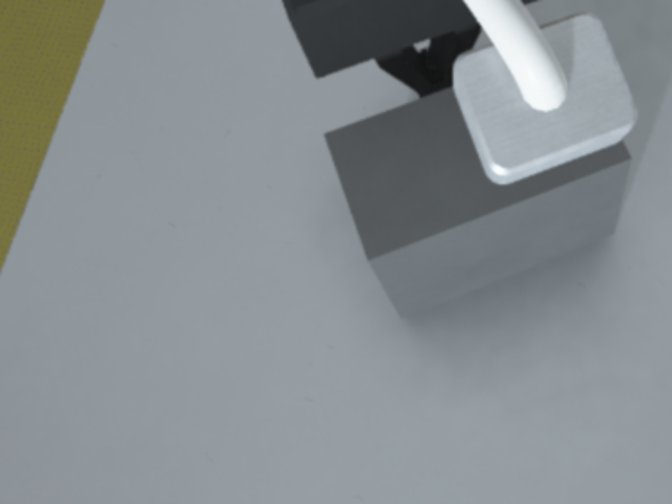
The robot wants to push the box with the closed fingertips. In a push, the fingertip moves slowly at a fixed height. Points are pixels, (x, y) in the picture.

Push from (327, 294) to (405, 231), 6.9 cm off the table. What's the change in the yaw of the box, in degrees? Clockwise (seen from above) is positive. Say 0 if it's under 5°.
0

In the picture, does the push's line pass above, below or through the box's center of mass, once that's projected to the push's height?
Through it

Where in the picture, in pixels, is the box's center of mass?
(483, 188)

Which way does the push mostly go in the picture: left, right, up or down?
right
